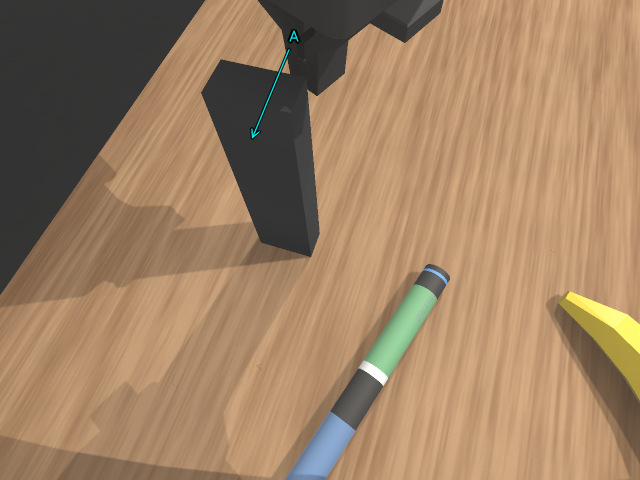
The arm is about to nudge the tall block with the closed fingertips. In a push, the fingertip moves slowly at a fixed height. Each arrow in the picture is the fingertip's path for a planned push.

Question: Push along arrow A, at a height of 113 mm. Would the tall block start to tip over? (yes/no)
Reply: yes
